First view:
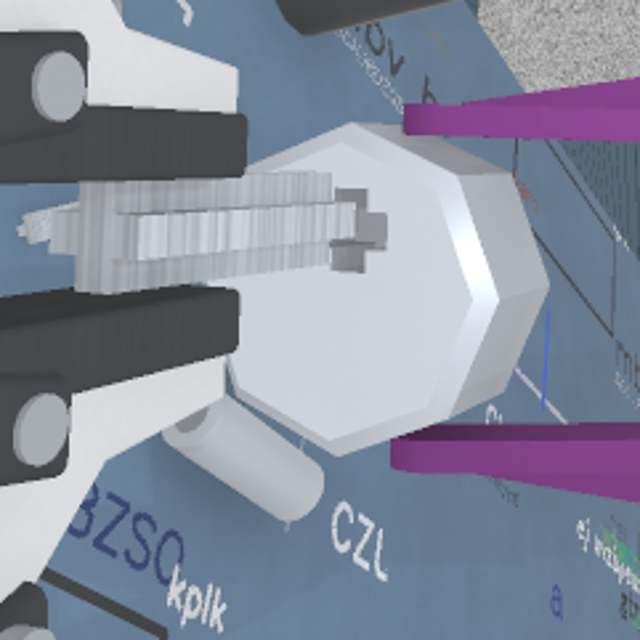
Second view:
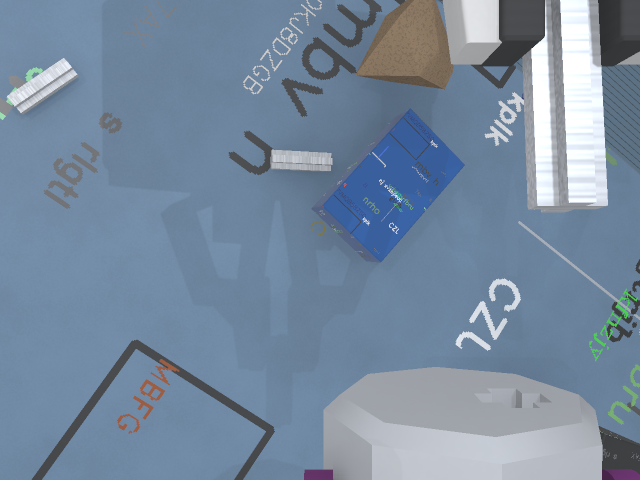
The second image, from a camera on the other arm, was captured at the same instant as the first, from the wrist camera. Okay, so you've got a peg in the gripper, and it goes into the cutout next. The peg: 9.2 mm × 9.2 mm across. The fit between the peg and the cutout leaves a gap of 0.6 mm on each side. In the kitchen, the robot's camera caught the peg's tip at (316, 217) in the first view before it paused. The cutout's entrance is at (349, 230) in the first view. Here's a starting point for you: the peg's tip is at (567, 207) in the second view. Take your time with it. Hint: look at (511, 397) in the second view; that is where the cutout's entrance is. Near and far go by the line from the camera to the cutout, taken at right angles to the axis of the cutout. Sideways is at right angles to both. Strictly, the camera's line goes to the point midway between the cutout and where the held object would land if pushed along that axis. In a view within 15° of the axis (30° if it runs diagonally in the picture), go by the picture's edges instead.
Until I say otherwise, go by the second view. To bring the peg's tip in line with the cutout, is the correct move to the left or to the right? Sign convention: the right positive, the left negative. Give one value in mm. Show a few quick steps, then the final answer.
Leading end at (567, 207), cutout at (511, 397)
Gap along the axis ≈ 28.7 mm
Pushed straight in, it lands at (565, 422)
Its miss has a component of 54.0 px to the right
Scale that way ≈ 7.47 px/mm
Offset = 54.0 / 7.47 = 7.2 mm
Answer: -7.2
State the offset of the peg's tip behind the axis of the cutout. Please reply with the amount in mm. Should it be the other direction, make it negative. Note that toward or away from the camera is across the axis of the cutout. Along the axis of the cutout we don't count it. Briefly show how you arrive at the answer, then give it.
The second view: leading end at (567, 207), cutout at (511, 397)
The first view: leading end at (316, 217), cutout at (349, 230)
Let g be the gap along the axis, d the offset away from the second view's camera, and s the offset to the right in the second view
s ≈ 7.2 mm
In the second view it looks 25.1 mm out along the axis: 0.96 g + 0.26 d - 0.01 s = 25.1
In the first view it looks 3.2 mm out along the axis: 0.47 g + 0.77 d - 0.43 s = 3.2
Solving: g = 28.8 mm, d = -9.4 mm
Answer: -9.4
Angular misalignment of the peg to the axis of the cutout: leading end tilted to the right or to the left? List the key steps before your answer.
Leading end at (567, 207)
20 mm back along its center line: (560, 62)
If it were straight, that would be at (567, 57)
The difference has a component of 6.5 px to the left
At about 8.1 px/mm, that's 6.5 / 8.1 = 0.8 mm
Its back end leans asin(0.8 / 20) = 2° that way, so its leading end points to the right
Answer: right
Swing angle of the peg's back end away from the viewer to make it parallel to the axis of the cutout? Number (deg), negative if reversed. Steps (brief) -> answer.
If it were straight, the peg would be seen about 92° from end-on
It's seen about 97° from end-on
Its back end leans 97 - 92 = 5° away from the viewer, so its leading end points toward the viewer
Answer: -5
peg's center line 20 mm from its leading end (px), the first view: (181, 227)
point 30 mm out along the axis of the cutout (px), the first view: (210, 246)
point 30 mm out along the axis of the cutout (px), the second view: (512, 202)
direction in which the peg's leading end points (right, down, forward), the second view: [0.01, 1.00, -0.08]
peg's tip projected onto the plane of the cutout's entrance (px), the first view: (433, 207)
